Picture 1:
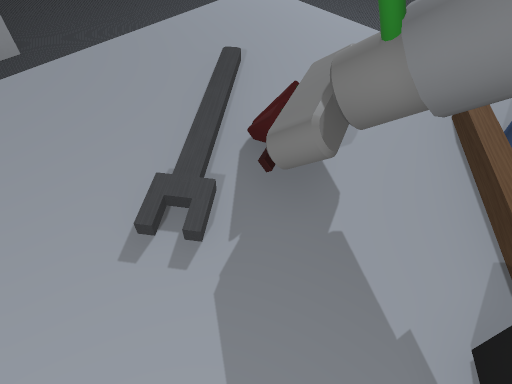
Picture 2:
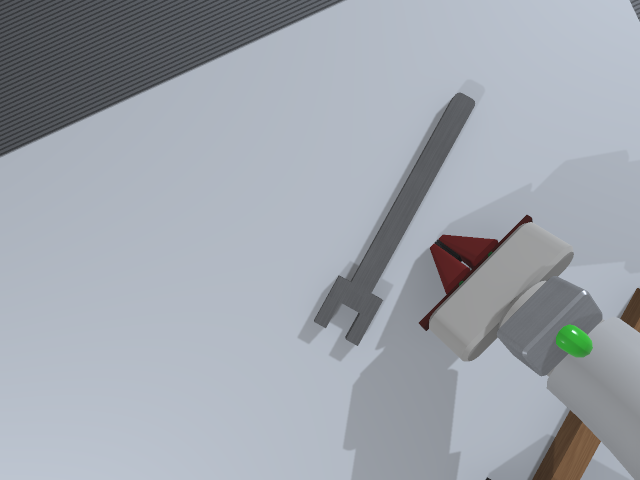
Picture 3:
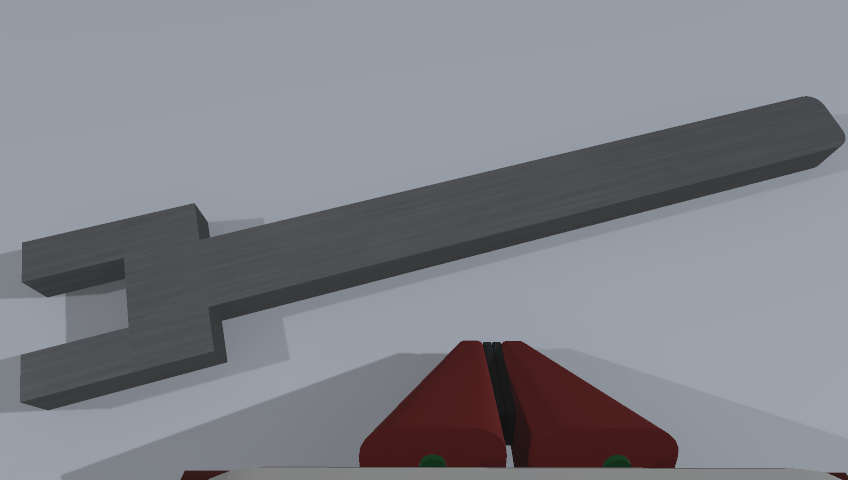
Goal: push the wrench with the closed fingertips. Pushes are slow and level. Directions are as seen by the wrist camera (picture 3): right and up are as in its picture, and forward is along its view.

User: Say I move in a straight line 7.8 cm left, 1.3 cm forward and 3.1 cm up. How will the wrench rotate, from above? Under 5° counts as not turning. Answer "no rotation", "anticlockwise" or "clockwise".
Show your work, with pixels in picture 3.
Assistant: The push goes from [490, 356] to [217, 242].
In picture 3, it goes mostly left.
The center of mass is at [429, 226].
The push's line passes below the center of mass.
Pushing left, below the center of mass, turns it clockwise.
Answer: clockwise

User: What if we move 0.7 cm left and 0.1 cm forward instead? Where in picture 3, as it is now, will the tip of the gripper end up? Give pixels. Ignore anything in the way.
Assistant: [465, 355]

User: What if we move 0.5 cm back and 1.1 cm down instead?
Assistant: [492, 400]
